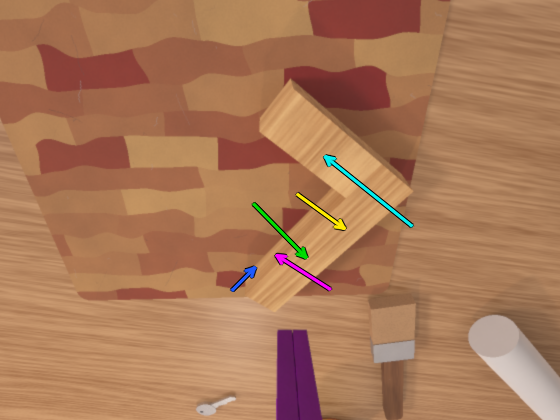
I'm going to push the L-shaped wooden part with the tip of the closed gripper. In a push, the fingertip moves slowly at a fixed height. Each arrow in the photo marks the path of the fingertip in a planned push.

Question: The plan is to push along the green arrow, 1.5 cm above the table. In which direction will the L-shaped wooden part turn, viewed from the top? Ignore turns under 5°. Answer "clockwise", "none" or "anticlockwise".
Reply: anticlockwise
